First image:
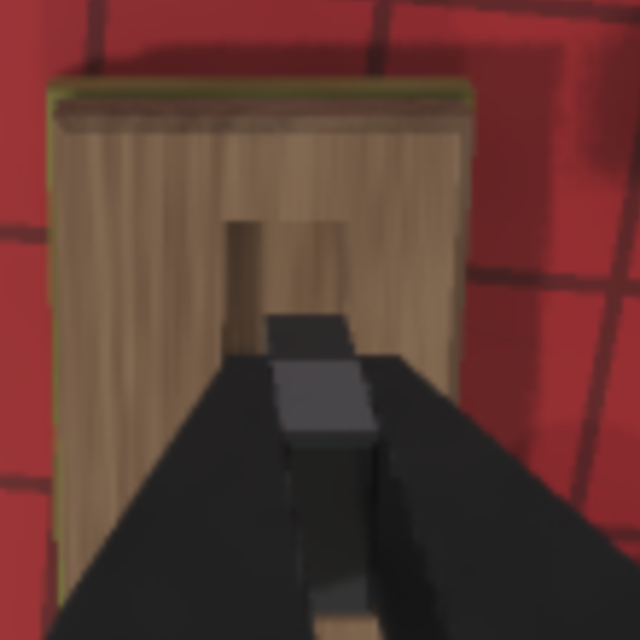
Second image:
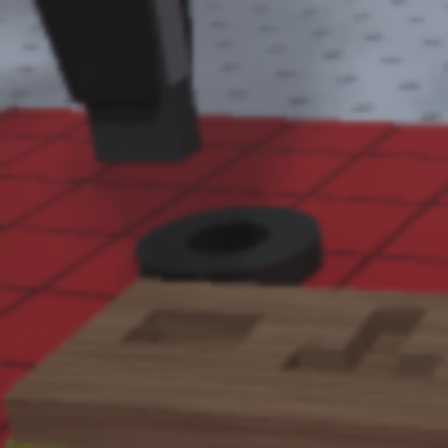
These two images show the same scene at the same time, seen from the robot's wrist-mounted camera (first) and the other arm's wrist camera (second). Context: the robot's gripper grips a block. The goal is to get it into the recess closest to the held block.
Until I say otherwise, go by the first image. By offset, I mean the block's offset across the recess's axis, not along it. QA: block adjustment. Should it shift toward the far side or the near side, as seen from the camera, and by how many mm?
Far side, 2 mm
